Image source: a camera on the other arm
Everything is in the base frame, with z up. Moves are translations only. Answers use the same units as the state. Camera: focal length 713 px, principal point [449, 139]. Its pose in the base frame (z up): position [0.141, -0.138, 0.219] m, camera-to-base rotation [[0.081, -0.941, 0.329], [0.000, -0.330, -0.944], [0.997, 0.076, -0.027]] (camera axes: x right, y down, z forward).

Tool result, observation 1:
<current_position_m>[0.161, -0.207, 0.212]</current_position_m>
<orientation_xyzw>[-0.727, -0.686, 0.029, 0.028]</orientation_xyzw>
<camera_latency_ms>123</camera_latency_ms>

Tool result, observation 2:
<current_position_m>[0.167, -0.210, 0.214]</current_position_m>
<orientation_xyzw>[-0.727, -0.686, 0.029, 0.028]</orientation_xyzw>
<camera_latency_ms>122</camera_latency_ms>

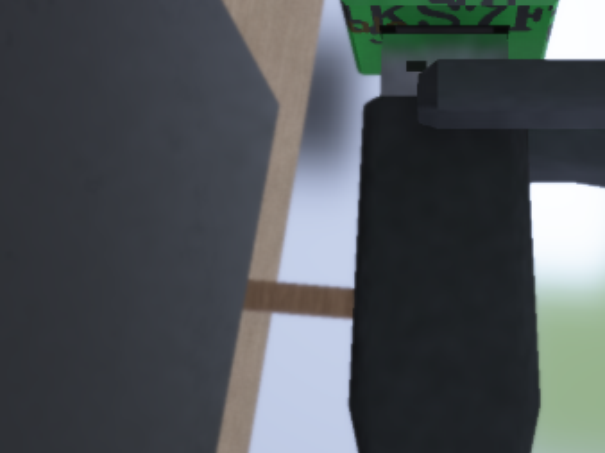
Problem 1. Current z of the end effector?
0.214 m

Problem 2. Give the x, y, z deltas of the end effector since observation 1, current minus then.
[0.006, -0.003, 0.002]

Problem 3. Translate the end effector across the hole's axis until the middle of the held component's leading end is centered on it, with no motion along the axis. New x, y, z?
[0.167, -0.210, 0.214]
